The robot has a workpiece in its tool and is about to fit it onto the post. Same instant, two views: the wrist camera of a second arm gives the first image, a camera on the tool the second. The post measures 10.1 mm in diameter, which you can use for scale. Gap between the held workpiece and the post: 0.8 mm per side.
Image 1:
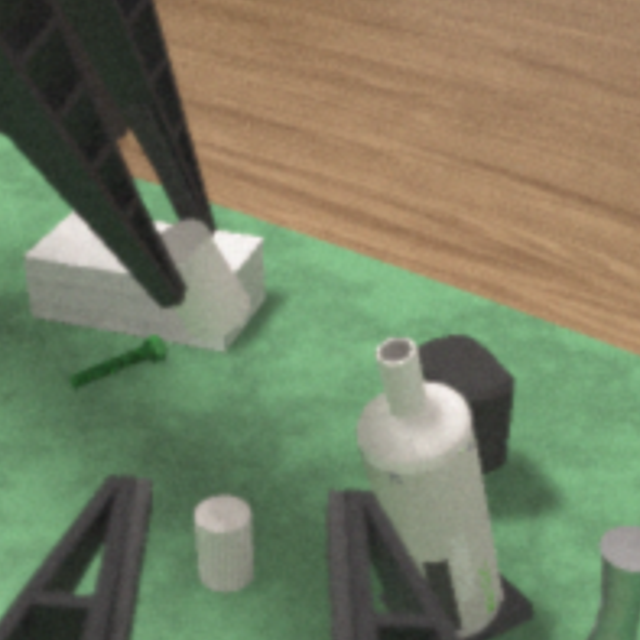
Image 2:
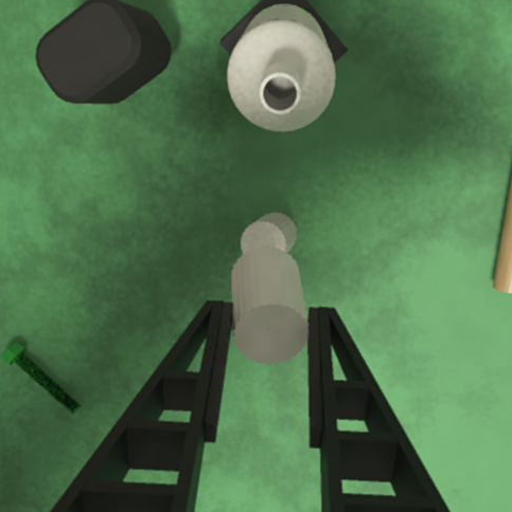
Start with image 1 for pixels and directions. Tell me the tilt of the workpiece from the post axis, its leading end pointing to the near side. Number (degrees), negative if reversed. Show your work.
Leading end at (219, 314)
20 mm back along its center line: (183, 257)
If it were straight, that would be at (197, 251)
The difference has a component of 1.1 px to the near side
At about 2.3 px/mm, that's 1.1 / 2.3 = 0.5 mm
Its back end leans asin(0.5 / 20) = 1° that way, so its leading end points to the far side
So: -1
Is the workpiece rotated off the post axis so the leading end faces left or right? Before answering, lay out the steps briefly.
Leading end at (219, 314)
20 mm back along its center line: (183, 257)
If it were straight, that would be at (197, 251)
The difference has a component of 15.0 px left
At about 4.15 px/mm, that's 15.0 / 4.15 = 3.6 mm
Its back end leans asin(3.6 / 20) = 10° that way, so its leading end points right
So: right
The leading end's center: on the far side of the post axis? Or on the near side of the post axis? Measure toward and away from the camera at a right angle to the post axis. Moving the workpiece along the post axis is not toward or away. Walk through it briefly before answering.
Leading end at (219, 314), post at (395, 350)
Gap along the axis ≈ 11.9 mm
Pushed straight on, it lands at (231, 349)
Its miss has a component of 47.3 px to the far side
Scale that way ≈ 2.53 px/mm
Offset = 47.3 / 2.53 = 18.7 mm
So: far side
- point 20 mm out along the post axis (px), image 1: (380, 286)
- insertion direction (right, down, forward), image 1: [0.24, 0.70, 0.68]
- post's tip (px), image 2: (279, 93)
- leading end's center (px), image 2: (265, 275)
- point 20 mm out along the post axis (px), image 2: (278, 109)
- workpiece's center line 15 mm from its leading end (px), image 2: (268, 309)
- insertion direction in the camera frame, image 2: [0.00, -0.40, 0.92]
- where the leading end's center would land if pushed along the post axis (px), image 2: (266, 257)
